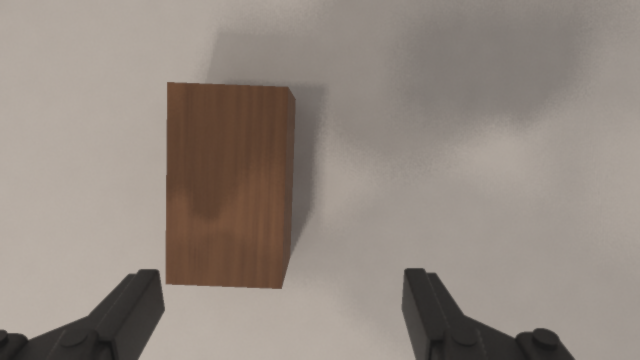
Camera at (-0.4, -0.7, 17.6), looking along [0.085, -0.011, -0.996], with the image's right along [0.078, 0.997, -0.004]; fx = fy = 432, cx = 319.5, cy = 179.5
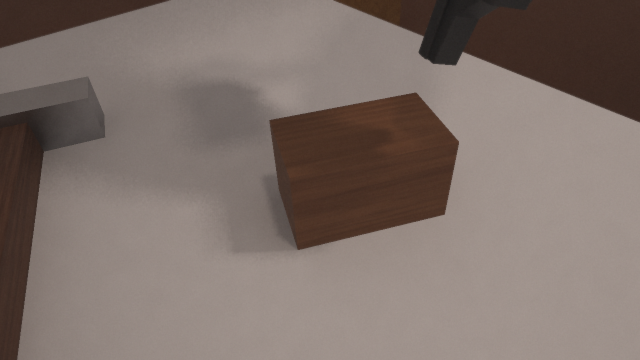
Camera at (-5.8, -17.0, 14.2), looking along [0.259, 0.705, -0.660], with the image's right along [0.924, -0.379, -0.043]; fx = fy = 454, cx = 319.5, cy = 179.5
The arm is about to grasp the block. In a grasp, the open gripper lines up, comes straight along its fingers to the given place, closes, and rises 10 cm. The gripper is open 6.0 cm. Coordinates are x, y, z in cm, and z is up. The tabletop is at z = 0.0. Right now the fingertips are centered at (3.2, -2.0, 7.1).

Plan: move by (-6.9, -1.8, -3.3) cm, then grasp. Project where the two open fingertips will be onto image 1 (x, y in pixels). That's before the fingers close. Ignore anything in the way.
(119, 43) and (311, 42)

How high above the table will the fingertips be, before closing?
3.8 cm

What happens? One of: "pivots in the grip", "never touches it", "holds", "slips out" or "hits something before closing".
never touches it

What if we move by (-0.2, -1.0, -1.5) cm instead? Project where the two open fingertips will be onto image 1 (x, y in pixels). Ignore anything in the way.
(147, 268) and (358, 267)

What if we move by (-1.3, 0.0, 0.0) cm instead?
(157, 238) and (399, 237)

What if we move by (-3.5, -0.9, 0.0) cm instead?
(110, 153) and (356, 152)

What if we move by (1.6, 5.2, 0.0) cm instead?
(373, 337) and (612, 336)

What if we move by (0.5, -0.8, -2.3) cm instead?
(165, 281) and (362, 280)

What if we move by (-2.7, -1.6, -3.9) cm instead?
(150, 174) and (328, 173)
